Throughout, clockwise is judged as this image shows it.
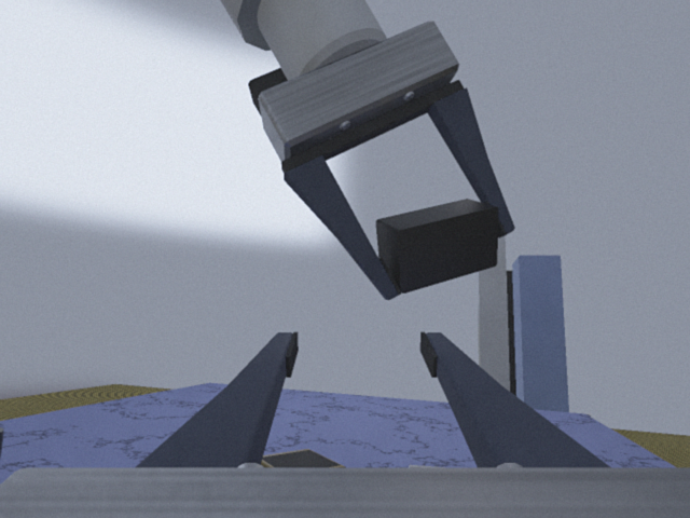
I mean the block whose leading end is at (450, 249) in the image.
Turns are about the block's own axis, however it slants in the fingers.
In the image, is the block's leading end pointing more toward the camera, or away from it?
Toward
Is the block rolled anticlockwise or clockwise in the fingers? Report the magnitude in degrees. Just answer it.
15° clockwise
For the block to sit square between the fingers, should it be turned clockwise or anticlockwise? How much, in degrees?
15° anticlockwise
